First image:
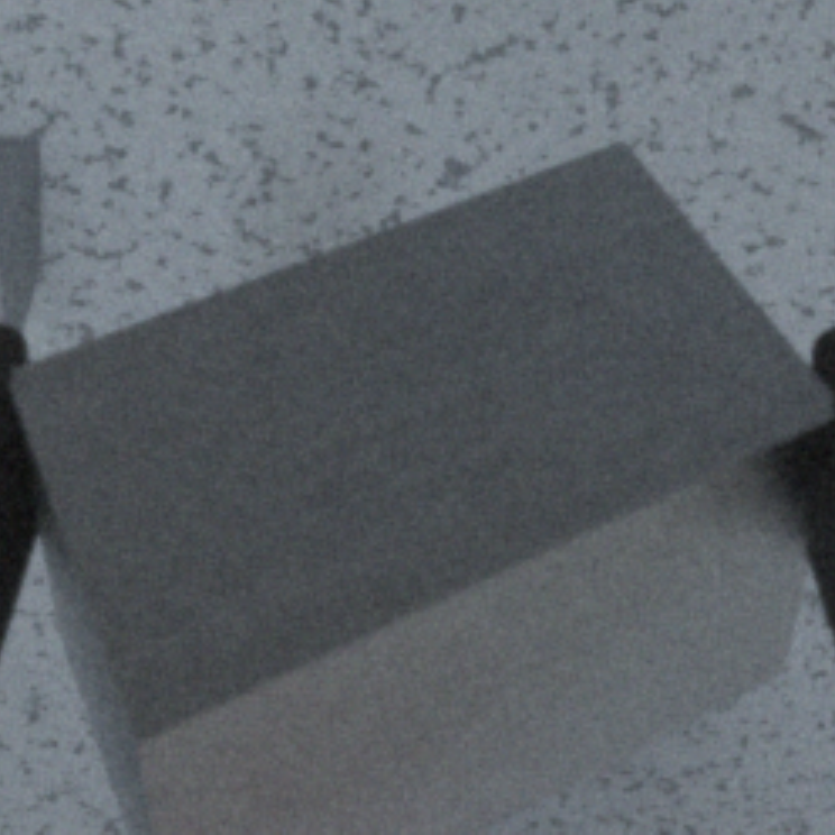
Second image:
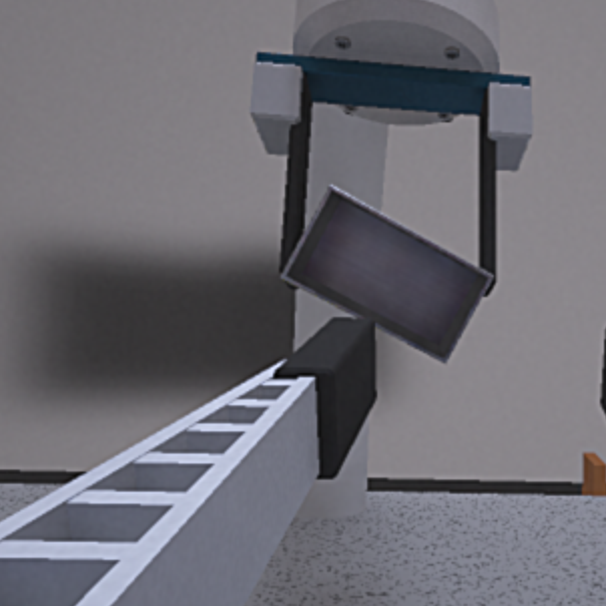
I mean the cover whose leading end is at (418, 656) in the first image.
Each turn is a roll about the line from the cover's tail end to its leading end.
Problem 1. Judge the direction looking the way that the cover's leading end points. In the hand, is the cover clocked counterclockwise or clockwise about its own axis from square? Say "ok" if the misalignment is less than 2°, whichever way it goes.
Counterclockwise

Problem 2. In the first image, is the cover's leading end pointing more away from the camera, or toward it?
Away

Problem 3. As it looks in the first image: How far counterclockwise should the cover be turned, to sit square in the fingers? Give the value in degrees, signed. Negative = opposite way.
-26
